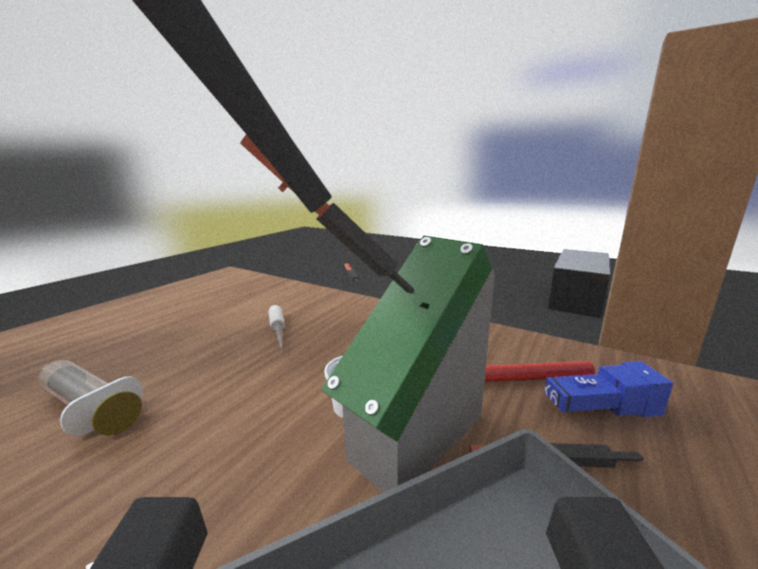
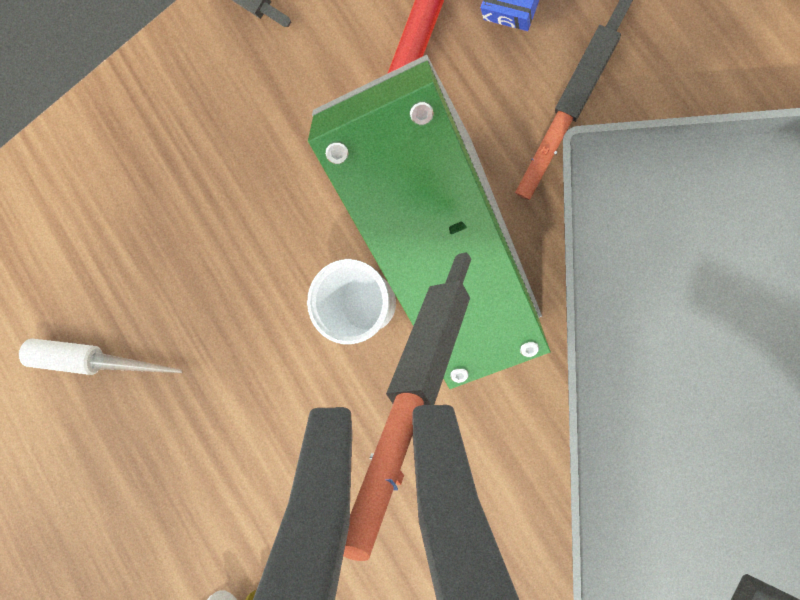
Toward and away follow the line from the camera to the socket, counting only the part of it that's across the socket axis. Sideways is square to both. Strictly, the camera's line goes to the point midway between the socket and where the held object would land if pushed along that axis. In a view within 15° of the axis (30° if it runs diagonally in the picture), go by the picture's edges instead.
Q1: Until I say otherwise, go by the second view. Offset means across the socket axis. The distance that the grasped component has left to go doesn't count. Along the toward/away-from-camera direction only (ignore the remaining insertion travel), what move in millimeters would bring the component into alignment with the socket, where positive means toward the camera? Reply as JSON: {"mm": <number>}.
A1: {"mm": 1.4}
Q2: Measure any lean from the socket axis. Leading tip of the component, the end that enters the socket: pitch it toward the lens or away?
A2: Away
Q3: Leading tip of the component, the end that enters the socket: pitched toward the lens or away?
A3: Toward the lens
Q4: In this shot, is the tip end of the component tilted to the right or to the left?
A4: It's tilted to the right.
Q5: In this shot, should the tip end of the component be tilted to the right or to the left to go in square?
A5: It should be tilted to the left.
